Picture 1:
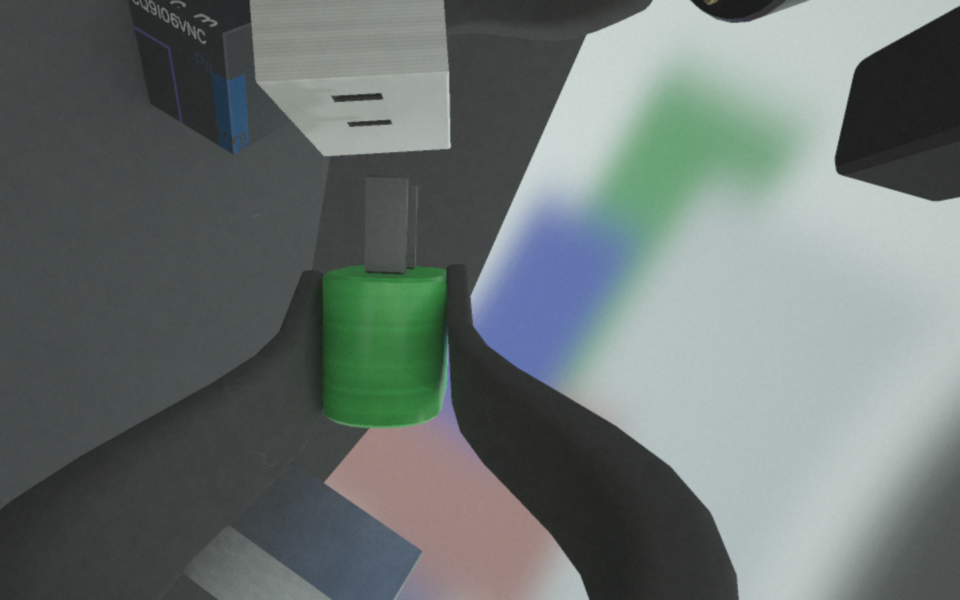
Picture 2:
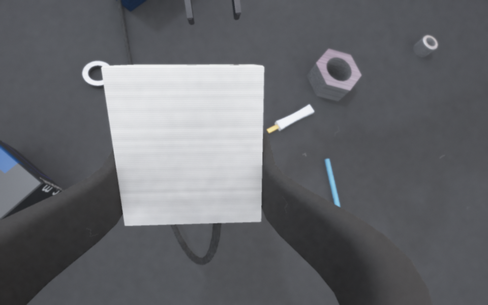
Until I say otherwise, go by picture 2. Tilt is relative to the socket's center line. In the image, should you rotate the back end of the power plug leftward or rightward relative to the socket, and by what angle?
Rightward, 6°
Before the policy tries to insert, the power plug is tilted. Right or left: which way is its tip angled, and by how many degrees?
Right, 6 degrees
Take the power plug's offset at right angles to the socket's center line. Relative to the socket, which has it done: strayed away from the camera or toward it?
toward
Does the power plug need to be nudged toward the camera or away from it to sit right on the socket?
Away from it
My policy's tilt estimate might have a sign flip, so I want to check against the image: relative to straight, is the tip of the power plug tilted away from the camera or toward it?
The tip is tilted toward the camera.
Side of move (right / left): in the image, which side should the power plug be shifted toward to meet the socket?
Left
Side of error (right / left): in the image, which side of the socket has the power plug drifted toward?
Right
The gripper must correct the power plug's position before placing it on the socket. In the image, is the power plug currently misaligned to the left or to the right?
To the right
